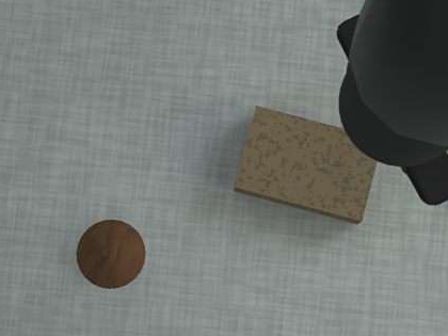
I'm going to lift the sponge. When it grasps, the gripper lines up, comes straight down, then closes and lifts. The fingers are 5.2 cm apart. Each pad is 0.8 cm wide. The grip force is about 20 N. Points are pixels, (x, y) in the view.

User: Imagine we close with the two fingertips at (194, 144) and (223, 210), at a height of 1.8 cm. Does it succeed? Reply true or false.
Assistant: false
